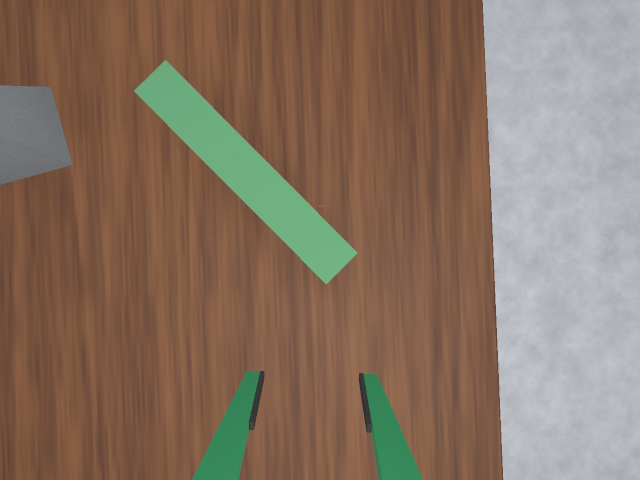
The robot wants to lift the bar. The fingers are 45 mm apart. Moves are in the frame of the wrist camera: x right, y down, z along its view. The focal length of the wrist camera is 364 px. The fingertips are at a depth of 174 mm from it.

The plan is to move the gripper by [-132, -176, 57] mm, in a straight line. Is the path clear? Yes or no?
Yes
